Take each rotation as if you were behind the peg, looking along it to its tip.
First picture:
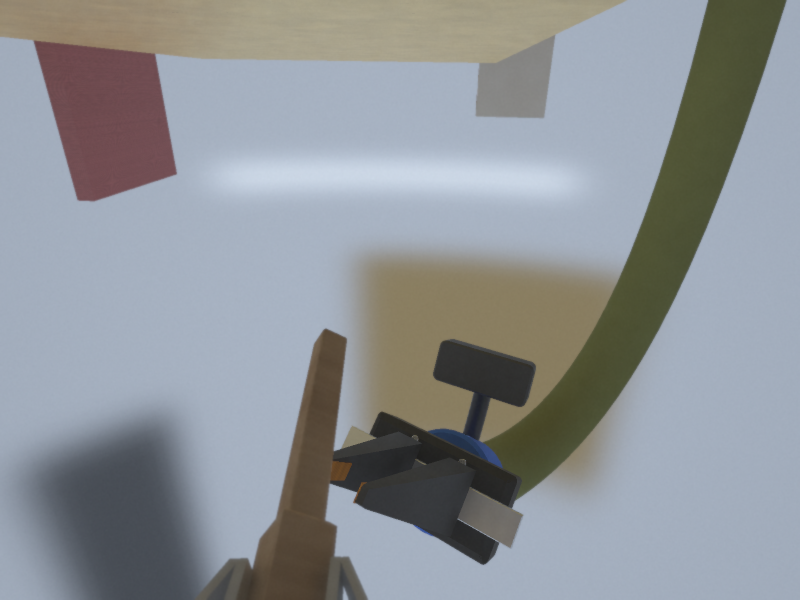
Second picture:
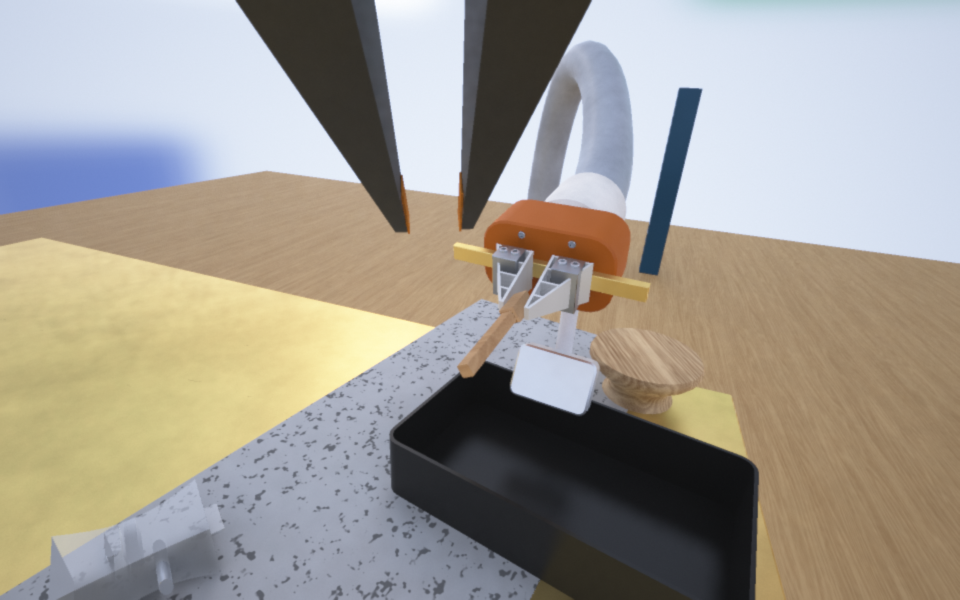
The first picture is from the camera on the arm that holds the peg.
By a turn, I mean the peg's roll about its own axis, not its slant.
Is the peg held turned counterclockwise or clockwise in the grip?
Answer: clockwise

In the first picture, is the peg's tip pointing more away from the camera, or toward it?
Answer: away
